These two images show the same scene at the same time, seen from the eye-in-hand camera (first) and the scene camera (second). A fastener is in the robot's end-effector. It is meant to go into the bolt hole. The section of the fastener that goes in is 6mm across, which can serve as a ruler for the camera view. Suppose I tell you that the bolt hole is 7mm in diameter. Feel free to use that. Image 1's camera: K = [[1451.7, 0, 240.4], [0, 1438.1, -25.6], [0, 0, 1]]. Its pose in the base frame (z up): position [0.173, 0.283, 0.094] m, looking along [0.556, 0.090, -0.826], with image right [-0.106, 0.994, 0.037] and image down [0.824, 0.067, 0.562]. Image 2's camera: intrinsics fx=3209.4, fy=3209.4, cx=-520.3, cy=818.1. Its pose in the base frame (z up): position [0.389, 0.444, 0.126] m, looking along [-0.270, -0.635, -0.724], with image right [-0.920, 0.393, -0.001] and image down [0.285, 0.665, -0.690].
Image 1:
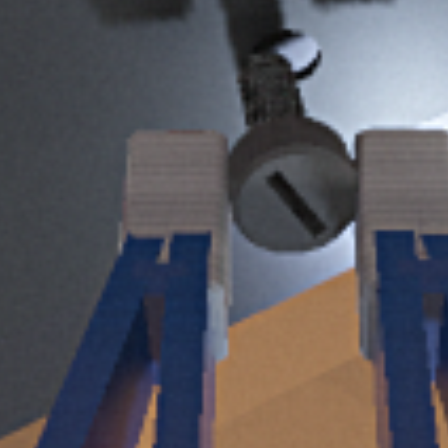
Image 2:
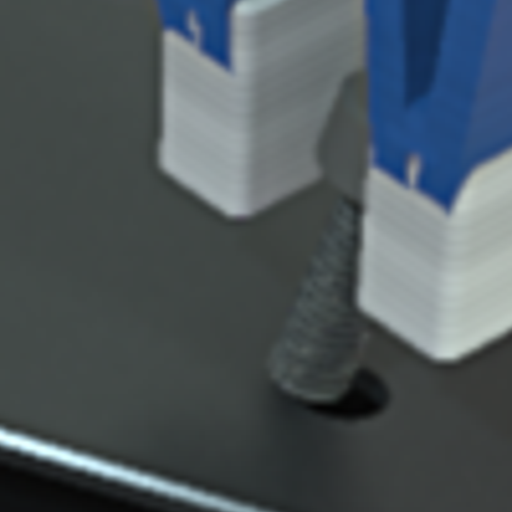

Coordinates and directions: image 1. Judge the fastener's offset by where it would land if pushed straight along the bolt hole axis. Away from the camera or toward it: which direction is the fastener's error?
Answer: Away from the camera.
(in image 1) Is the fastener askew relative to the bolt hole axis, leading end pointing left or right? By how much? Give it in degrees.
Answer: 4 deg left
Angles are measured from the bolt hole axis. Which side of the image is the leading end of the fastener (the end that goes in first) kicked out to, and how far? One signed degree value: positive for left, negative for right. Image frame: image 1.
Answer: 4°
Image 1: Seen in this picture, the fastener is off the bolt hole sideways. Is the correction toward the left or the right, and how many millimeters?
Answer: Toward the right, 2.2 mm
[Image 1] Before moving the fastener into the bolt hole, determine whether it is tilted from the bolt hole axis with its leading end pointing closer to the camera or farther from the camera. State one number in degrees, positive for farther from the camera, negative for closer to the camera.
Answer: +9
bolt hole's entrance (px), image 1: (286,57)
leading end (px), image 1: (265,75)
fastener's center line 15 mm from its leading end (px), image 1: (284,154)
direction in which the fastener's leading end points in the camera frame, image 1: [-0.10, -0.42, 0.90]
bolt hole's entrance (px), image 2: (342,390)
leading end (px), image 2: (306,376)
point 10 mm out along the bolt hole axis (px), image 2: (369,278)
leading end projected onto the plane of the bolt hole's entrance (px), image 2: (304,382)
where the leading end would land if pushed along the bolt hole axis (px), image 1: (265,72)
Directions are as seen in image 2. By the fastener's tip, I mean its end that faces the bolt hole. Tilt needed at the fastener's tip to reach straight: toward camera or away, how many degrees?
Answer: Away, 4°
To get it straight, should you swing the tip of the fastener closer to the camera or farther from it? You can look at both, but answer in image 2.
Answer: farther
